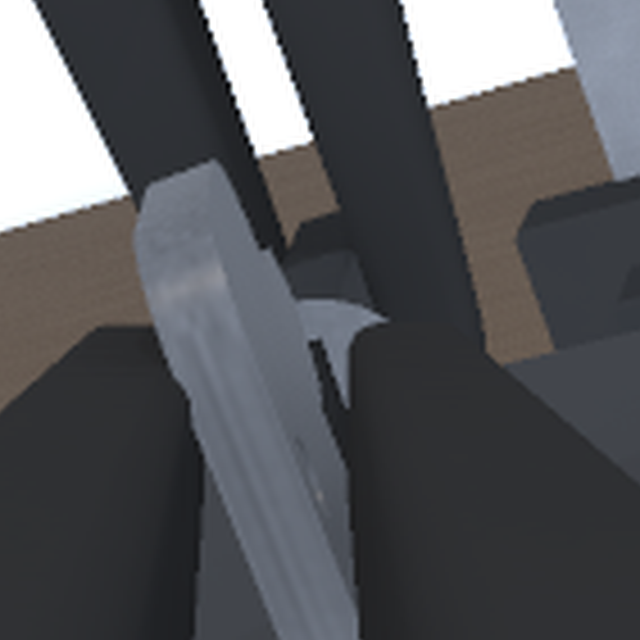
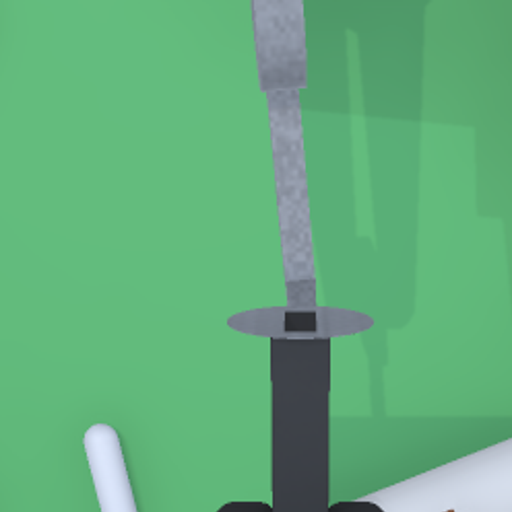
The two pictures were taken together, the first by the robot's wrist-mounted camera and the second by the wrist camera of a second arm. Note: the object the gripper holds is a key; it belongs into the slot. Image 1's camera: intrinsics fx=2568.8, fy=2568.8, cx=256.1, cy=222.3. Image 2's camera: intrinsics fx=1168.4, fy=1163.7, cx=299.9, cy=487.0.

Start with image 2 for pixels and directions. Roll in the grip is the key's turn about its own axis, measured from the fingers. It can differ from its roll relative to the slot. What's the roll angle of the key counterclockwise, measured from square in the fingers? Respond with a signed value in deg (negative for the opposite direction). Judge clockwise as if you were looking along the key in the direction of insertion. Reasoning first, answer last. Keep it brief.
Across its tip, its midline runs from (287, 306) to (315, 303)
Square in the fingers, that would run from (288, 304) to (315, 304)
So it's rolled about 21° counterclockwise
So: 21
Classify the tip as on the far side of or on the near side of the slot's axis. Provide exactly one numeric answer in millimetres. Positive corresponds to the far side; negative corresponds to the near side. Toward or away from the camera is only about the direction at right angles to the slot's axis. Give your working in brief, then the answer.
Image 2: tip at (301, 304), slot at (300, 321)
Image 1: tip at (275, 309), slot at (320, 411)
Let g be the gap along the axis, d the offset away from image 2's camera, and s the offset to the right in image 2
s ≈ 0.1 mm
In image 2 it looks 1.5 mm out along the axis: 0.98 g + 0.22 d = 1.5
In image 1 it looks -5.3 mm out along the axis: 0.27 g + 0.81 d + 0.52 s = -5.3
Solving: g = 3.3 mm, d = -7.7 mm
So: -7.7
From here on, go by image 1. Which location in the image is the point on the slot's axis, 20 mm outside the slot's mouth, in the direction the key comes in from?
(295, 508)
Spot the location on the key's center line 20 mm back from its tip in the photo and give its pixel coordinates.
(275, 387)
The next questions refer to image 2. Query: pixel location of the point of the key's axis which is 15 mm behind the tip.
(285, 133)
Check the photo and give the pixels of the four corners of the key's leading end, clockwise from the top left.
(287, 303), (314, 300), (316, 305), (288, 308)
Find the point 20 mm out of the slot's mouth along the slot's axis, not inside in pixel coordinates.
(300, 107)
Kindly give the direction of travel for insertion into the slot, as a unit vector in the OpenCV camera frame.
[0.00, 0.93, 0.36]
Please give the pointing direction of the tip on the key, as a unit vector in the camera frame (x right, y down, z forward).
[0.09, 0.93, 0.35]
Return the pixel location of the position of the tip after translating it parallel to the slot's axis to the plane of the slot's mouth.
(301, 340)
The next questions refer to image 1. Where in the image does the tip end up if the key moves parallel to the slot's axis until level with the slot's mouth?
(279, 297)
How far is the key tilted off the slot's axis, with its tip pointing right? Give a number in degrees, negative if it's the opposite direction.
-5
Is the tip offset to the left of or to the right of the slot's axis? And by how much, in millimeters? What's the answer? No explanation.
2.6 mm left
